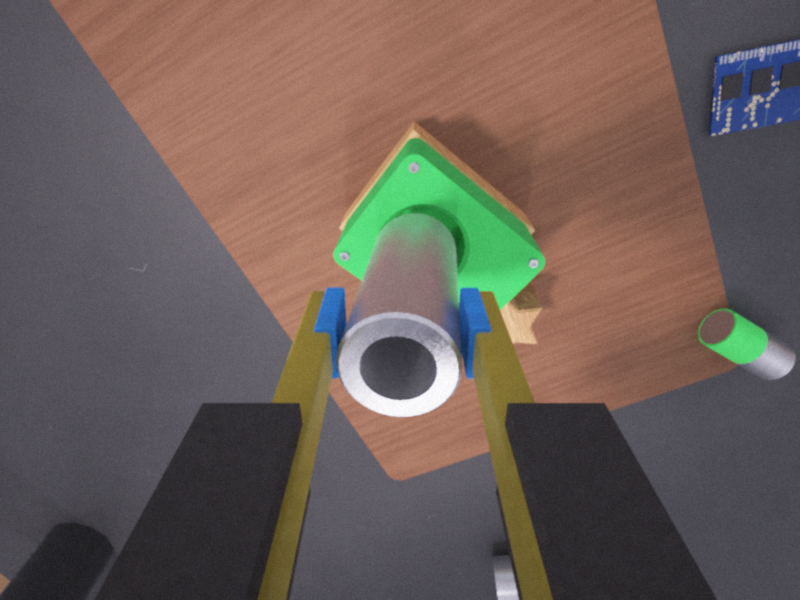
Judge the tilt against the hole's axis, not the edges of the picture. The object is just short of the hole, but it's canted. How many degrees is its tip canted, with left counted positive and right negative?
-2°

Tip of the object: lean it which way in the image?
Left

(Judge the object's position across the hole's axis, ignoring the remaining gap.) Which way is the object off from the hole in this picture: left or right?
left

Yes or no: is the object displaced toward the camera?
Yes
